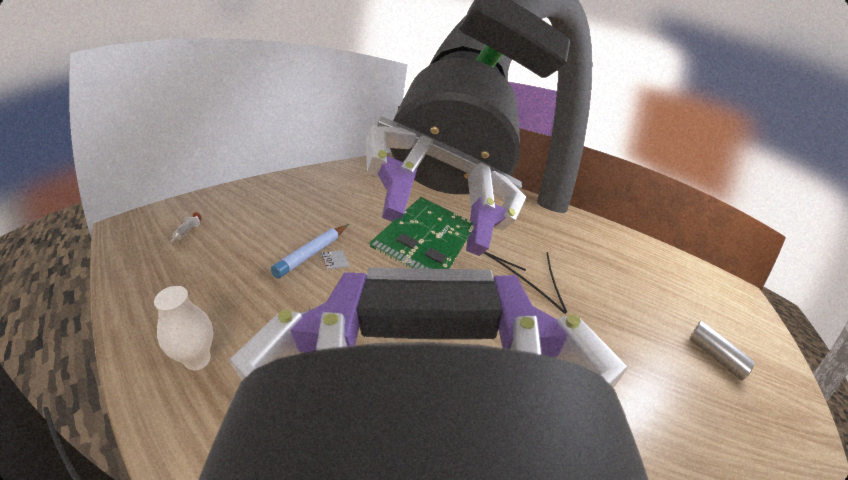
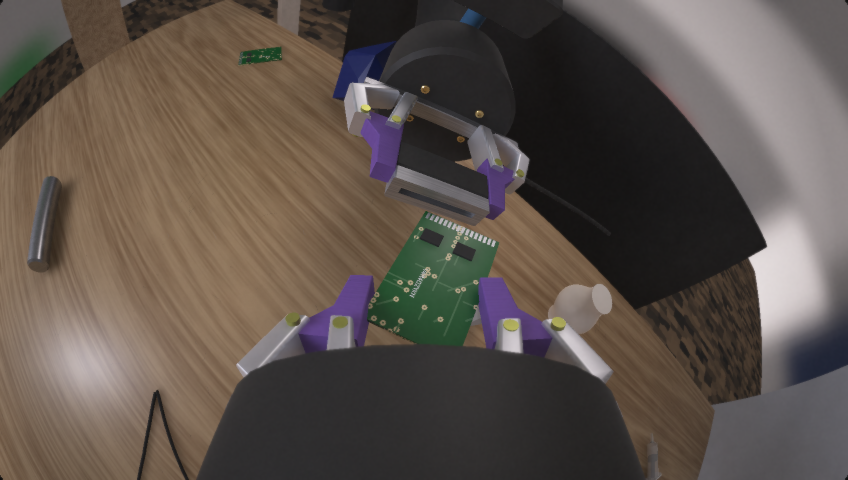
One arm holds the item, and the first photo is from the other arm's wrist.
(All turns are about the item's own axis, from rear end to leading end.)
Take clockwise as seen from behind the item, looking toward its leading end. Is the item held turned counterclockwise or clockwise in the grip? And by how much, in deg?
9 deg clockwise
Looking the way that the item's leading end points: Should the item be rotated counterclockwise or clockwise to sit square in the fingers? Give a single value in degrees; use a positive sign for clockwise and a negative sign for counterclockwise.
-9
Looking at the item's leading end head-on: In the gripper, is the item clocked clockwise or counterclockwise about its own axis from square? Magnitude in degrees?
9 deg counterclockwise
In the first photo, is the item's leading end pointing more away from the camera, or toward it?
Toward
